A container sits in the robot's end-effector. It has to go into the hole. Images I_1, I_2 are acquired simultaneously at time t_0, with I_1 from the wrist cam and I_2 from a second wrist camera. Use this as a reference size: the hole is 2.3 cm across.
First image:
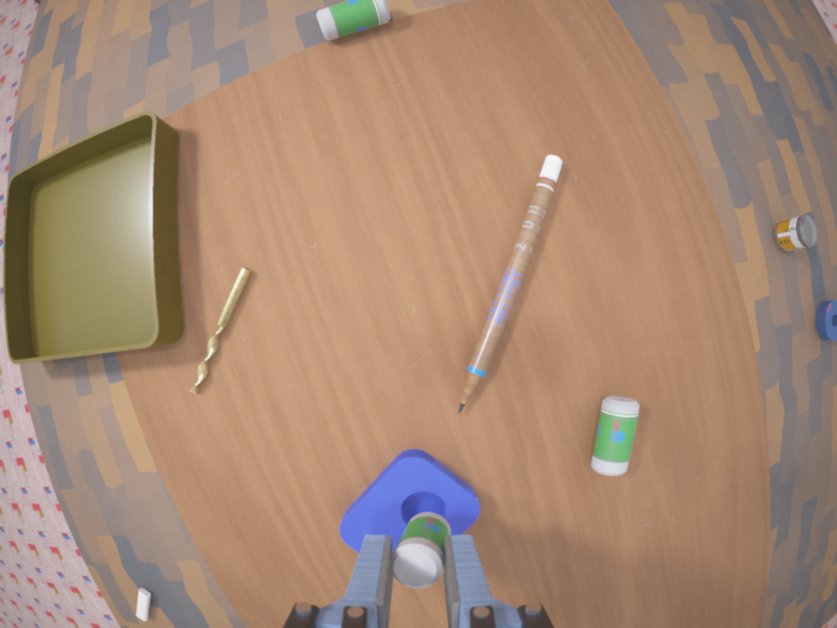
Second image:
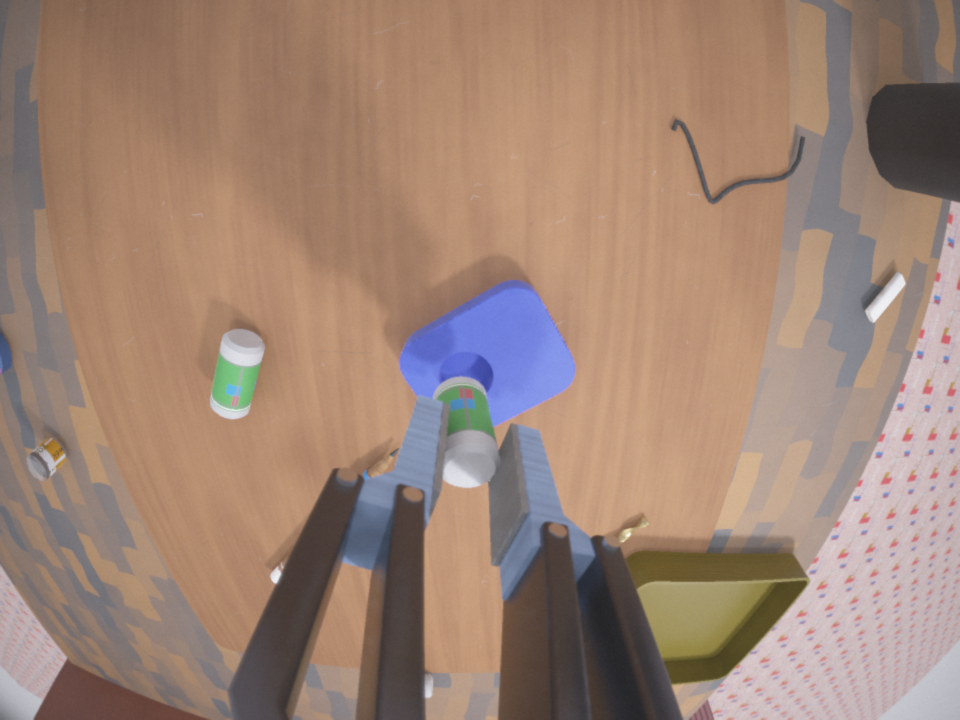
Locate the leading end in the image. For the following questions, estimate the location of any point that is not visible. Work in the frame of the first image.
(429,530)

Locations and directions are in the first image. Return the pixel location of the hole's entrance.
(423,511)

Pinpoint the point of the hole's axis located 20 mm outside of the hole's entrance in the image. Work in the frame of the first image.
(423,530)

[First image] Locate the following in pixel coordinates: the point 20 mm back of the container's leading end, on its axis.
(422,548)

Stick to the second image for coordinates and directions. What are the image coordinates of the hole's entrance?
(465,377)

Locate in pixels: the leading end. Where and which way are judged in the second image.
(459,395)

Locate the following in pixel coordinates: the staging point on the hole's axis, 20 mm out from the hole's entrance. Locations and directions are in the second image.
(464,400)

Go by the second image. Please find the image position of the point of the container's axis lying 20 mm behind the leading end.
(464,430)

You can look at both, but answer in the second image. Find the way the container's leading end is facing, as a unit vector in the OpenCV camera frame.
[-0.12, -0.54, 0.83]

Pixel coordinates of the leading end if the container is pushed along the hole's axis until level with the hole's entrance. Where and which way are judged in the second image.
(460,374)

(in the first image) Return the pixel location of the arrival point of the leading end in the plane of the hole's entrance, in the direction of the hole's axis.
(428,512)

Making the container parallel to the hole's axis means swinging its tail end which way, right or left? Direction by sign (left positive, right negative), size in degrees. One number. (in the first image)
-9

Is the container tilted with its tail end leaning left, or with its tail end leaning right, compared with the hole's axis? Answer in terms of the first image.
Left

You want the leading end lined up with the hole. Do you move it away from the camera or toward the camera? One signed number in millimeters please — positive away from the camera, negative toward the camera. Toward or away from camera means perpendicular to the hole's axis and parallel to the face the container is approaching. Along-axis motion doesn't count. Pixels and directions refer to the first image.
-0.6

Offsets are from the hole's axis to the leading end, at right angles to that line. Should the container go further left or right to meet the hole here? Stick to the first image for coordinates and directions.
left

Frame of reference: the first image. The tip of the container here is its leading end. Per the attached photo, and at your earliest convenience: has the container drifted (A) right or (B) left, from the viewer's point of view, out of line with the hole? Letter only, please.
A

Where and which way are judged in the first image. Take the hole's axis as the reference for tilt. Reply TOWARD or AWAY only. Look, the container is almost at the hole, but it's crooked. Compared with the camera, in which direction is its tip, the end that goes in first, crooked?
AWAY

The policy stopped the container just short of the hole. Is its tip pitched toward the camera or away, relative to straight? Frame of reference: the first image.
Its tip is pitched away from the camera.

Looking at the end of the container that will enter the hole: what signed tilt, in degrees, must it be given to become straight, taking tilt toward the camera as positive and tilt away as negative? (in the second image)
-9°

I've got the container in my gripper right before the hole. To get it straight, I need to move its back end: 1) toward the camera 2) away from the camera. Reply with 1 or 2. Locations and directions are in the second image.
1

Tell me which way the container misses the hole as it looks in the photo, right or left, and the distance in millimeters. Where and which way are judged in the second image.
Left, 2.2 millimeters

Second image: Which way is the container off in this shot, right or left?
It's off to the left.
